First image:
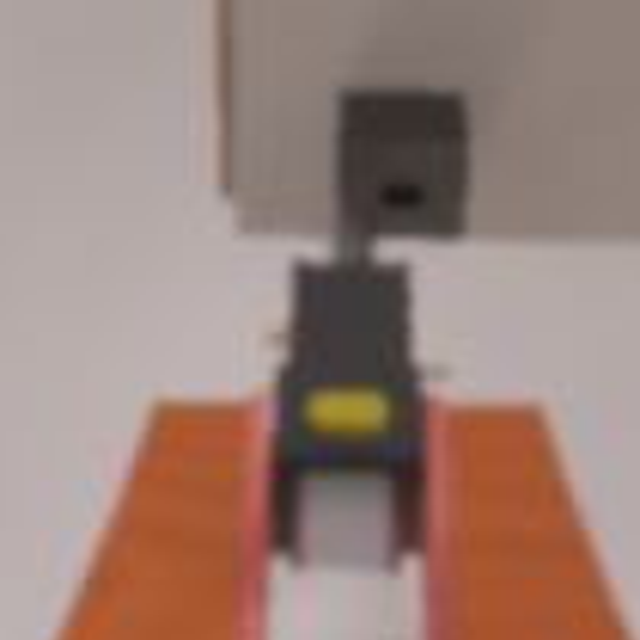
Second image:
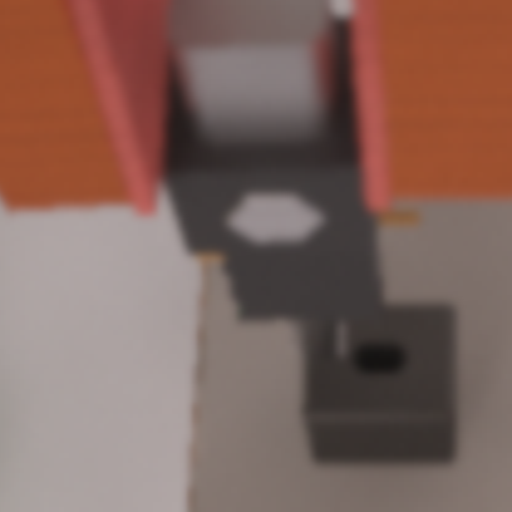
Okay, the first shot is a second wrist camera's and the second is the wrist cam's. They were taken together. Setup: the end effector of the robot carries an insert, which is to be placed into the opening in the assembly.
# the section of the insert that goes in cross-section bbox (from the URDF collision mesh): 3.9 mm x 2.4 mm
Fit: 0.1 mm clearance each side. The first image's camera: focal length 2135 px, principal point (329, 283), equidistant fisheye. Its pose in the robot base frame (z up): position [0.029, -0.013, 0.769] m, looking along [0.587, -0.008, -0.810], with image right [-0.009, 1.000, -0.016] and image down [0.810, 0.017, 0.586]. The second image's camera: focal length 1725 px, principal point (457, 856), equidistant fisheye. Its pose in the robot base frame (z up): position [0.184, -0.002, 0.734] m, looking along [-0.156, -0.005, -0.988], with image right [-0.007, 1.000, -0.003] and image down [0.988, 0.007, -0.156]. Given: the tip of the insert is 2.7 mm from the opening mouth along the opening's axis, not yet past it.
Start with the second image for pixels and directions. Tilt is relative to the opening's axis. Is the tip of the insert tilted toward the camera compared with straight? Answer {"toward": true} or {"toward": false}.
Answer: {"toward": false}
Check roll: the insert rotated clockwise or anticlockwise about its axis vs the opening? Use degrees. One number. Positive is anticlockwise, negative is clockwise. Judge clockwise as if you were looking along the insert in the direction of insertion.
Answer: 0
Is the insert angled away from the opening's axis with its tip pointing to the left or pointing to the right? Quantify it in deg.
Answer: right, 1°
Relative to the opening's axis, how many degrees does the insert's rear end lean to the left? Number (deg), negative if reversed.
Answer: 1
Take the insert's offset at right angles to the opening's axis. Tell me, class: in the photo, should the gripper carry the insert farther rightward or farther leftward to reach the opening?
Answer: It should carry it farther rightward.
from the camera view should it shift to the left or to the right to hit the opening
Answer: to the right
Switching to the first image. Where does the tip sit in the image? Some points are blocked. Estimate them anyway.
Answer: (352, 216)
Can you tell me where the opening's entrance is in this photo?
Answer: (401, 196)
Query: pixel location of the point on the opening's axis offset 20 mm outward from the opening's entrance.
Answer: (404, 341)
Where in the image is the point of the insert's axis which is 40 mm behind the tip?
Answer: (345, 563)
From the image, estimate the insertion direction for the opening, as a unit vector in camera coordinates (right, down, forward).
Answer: [0.02, -0.59, 0.81]
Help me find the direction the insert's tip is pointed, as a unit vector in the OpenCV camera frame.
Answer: [0.02, -0.62, 0.79]
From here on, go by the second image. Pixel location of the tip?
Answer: (319, 346)
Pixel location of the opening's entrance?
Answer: (379, 357)
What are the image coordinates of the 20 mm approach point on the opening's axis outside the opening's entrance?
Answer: (365, 222)
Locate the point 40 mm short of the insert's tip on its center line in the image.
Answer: (255, 36)
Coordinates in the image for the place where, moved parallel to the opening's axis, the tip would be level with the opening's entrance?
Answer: (322, 362)
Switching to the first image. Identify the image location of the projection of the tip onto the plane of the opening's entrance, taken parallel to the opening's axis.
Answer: (352, 198)
